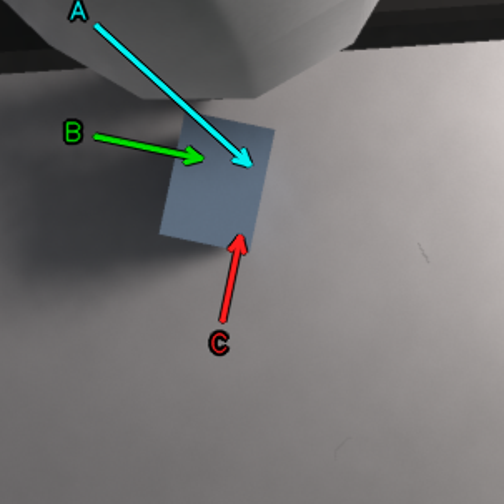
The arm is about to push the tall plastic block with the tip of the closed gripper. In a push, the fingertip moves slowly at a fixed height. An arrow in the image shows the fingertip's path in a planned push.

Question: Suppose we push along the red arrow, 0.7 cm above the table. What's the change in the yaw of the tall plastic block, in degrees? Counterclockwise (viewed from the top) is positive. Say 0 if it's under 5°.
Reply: 16
